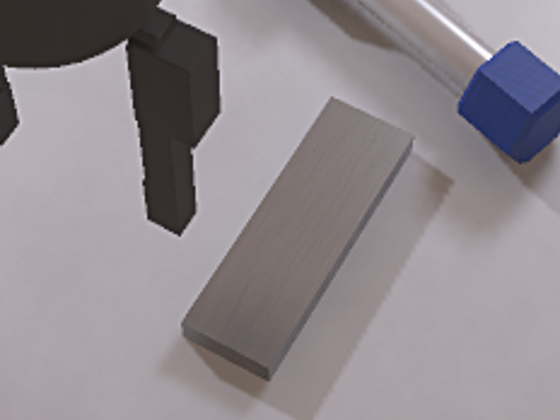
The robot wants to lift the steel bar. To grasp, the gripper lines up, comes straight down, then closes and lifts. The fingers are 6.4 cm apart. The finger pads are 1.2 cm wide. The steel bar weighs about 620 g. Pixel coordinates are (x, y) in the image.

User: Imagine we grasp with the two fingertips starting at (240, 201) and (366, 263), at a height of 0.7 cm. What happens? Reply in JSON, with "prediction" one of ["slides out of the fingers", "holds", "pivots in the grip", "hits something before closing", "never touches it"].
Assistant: {"prediction": "holds"}
